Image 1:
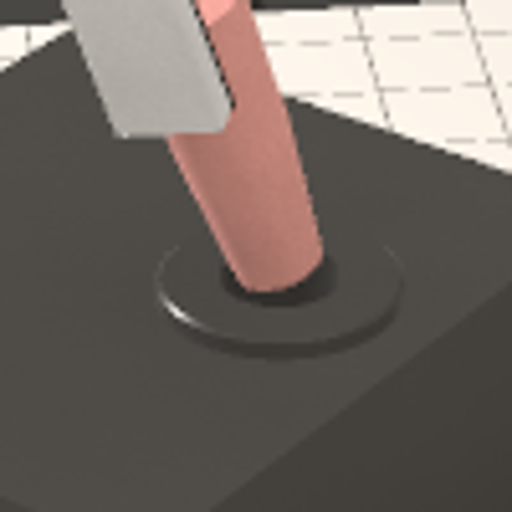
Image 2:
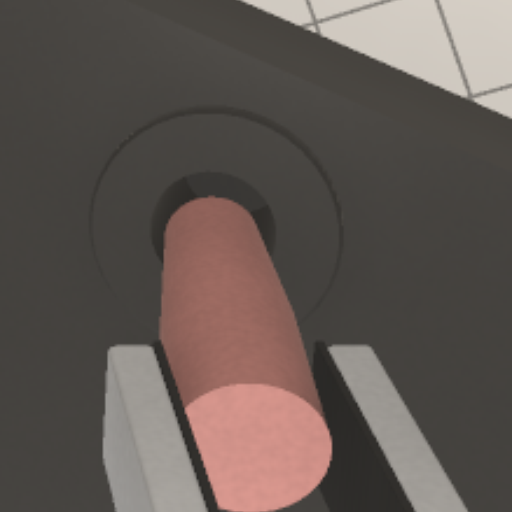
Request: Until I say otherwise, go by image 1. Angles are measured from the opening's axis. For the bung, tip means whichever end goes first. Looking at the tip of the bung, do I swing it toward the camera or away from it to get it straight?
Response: Toward

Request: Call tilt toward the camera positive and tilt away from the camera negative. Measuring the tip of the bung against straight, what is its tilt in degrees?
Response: -6.6°

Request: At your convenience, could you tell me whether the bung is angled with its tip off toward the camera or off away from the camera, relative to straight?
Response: Away

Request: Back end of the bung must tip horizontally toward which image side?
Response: Right
